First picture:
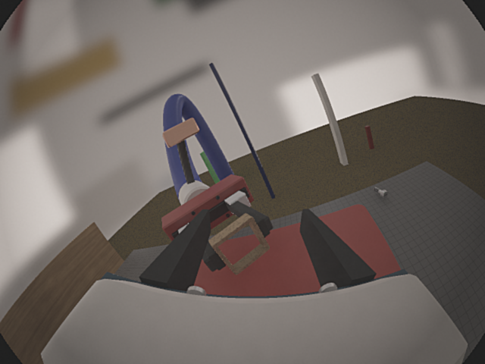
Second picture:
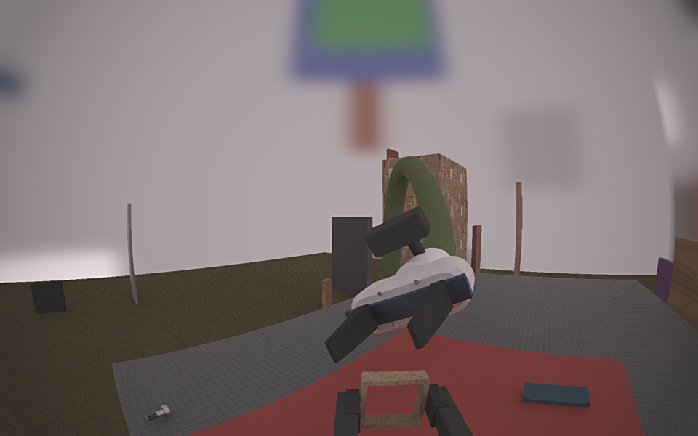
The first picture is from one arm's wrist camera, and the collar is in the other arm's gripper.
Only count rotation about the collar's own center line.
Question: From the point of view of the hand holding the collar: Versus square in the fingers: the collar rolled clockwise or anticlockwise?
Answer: Clockwise
